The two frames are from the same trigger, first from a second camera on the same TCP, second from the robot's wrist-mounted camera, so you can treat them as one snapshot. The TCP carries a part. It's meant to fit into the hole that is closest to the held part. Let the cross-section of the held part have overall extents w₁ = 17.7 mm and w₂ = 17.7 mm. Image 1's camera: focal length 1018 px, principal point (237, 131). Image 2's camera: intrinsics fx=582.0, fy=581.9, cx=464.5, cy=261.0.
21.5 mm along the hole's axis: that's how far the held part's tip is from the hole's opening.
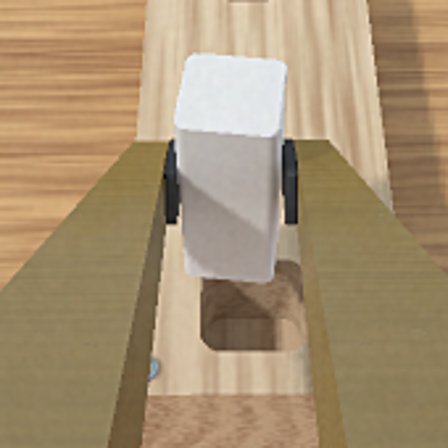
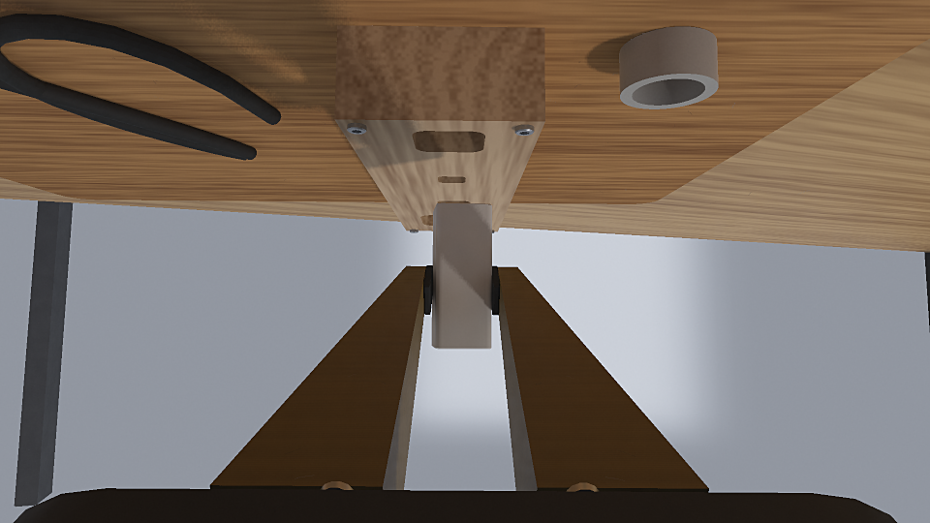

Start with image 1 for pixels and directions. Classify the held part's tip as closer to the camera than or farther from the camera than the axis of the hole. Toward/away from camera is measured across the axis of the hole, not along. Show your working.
Image 1: tip at (233, 243), hole at (253, 303)
Image 2: tip at (461, 207), hole at (449, 142)
Let g be the gap along the axis, d the offset away from image 1's camera, and s the offset to the right in image 1
s ≈ -4.4 mm
In image 1 it looks 12.0 mm out along the axis: 0.51 g + 0.86 d + 0.02 s = 12.0
In image 2 it looks 20.9 mm out along the axis: 0.96 g + 0.29 d = 20.9
Solving: g = 21.3 mm, d = 1.4 mm
Answer: Farther

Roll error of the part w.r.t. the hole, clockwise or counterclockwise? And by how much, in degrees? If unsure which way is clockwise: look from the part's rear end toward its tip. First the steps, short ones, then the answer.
Across its tip, its midline runs from (190, 239) to (276, 247)
Matched to the hole, that would run from (189, 243) to (276, 243)
So it's rolled about 7° clockwise
Answer: Clockwise, 7°

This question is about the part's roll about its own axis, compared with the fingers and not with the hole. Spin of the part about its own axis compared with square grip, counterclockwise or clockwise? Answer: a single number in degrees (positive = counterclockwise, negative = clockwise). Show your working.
Across its tip, its midline runs from (190, 239) to (276, 247)
Square in the fingers, that would run from (189, 243) to (276, 243)
So it's rolled about 7° clockwise
Answer: -7
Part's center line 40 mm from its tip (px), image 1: (231, 112)
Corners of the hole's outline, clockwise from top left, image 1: (201, 259), (304, 258), (309, 351), (199, 352)
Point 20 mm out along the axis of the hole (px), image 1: (254, 252)
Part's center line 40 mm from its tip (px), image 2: (460, 331)
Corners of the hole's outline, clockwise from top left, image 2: (410, 130), (486, 131), (483, 152), (416, 151)
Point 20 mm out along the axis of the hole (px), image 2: (448, 202)
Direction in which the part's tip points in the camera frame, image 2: [0.01, -1.00, 0.09]
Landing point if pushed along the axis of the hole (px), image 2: (462, 143)
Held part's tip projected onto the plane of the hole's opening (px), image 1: (233, 299)
